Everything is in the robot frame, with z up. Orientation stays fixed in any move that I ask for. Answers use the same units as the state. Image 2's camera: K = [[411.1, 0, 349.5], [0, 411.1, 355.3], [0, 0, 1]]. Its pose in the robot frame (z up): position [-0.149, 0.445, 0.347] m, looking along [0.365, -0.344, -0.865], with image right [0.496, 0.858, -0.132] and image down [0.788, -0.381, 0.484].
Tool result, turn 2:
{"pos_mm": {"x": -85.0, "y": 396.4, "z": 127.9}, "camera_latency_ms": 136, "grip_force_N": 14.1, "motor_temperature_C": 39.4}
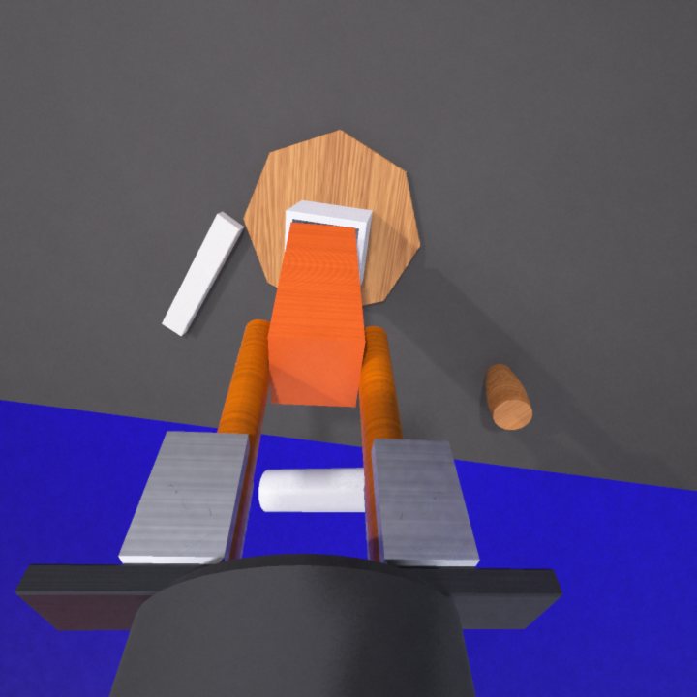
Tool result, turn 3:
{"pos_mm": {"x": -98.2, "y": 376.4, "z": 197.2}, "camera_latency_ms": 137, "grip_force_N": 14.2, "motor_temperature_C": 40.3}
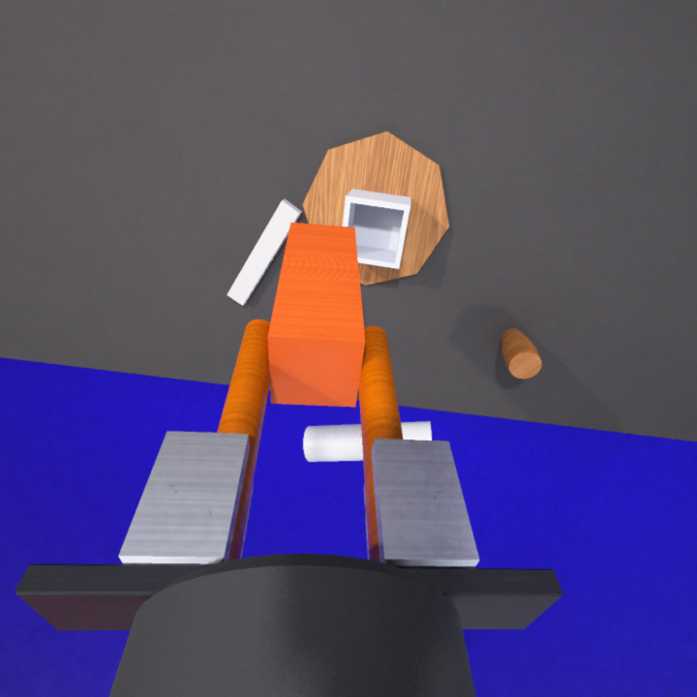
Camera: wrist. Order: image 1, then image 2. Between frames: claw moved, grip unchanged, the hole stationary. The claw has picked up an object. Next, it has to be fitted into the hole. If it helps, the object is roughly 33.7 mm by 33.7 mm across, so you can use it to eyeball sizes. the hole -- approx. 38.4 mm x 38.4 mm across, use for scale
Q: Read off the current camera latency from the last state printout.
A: 137 ms
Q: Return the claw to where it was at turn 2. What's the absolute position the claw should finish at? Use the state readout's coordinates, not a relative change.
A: {"x": -85.0, "y": 396.4, "z": 127.9}
